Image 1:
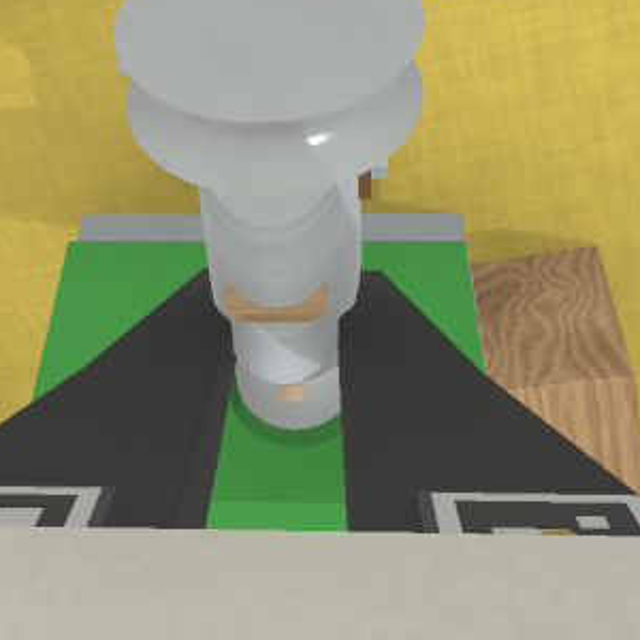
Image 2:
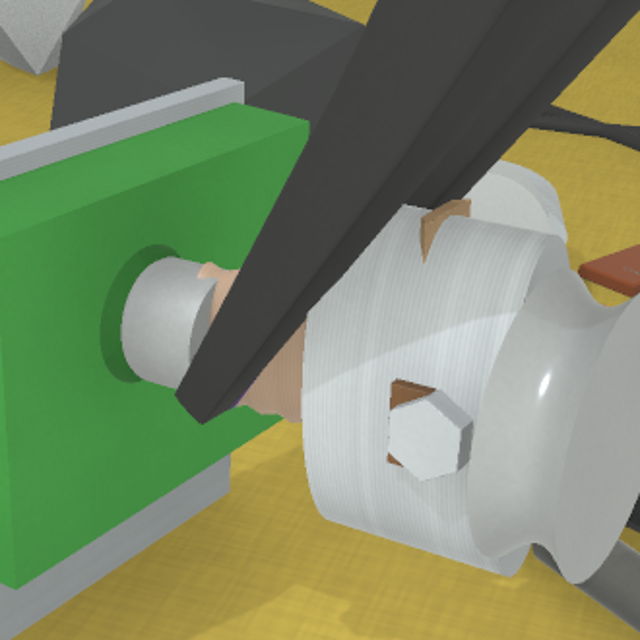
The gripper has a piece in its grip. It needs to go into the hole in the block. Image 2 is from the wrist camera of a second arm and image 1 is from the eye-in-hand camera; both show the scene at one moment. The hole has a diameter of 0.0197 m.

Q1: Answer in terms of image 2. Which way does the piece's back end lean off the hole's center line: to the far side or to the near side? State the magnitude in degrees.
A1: 0 degrees

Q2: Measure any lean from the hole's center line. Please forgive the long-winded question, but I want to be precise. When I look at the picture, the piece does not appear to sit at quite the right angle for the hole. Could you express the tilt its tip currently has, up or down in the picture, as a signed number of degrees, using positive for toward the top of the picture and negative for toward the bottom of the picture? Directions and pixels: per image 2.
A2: -4°
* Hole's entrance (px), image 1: (296, 390)
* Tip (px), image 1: (296, 380)
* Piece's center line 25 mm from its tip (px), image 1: (287, 265)
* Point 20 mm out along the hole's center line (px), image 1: (293, 294)
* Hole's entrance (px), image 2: (146, 314)
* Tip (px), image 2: (158, 318)
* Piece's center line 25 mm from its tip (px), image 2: (312, 359)
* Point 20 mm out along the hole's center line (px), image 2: (264, 355)
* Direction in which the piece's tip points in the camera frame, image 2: [-0.85, -0.28, 0.44]
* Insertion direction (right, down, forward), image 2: [-0.84, -0.34, 0.43]
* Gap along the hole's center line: 2 mm
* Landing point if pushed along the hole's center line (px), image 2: (146, 314)
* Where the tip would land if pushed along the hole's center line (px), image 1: (296, 390)
